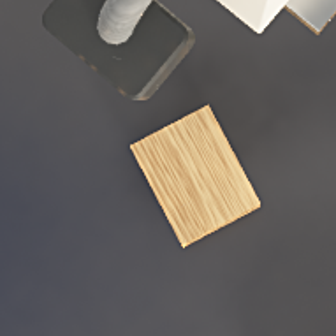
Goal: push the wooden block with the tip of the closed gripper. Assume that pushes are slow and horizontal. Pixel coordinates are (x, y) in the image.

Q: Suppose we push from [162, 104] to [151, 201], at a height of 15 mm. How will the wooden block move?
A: It slides, and turns counterclockwise by about 40° (seen from above).

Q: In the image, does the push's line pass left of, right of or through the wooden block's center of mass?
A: Left of it

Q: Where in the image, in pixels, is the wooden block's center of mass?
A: [195, 176]
